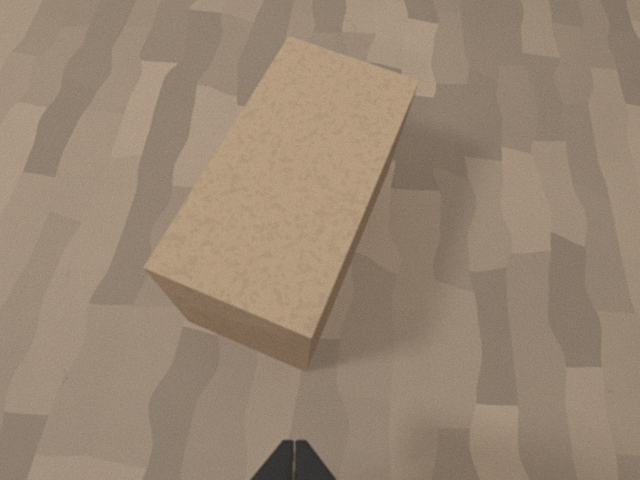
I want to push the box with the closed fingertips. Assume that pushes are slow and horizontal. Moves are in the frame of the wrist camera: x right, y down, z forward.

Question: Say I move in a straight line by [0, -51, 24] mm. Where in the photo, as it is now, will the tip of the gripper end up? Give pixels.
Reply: [297, 264]

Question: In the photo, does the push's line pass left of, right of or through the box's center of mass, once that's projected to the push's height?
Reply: Through it

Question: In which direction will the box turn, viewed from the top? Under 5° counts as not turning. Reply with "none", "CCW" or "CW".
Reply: none
